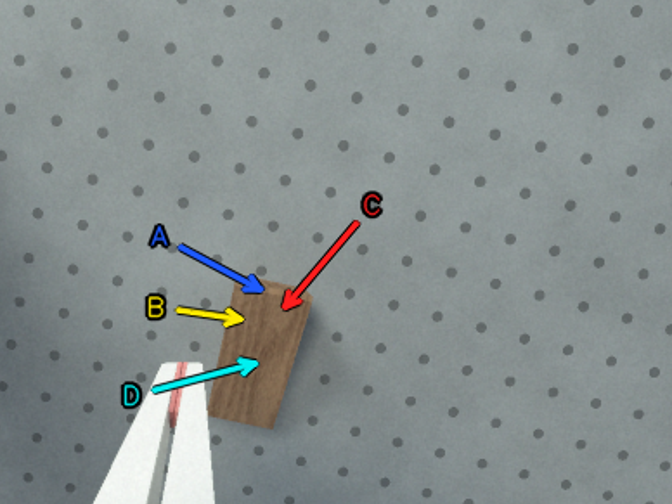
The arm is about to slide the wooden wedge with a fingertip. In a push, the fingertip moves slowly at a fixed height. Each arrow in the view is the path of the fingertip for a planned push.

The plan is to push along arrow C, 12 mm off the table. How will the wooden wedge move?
It slides along with almost no turn.
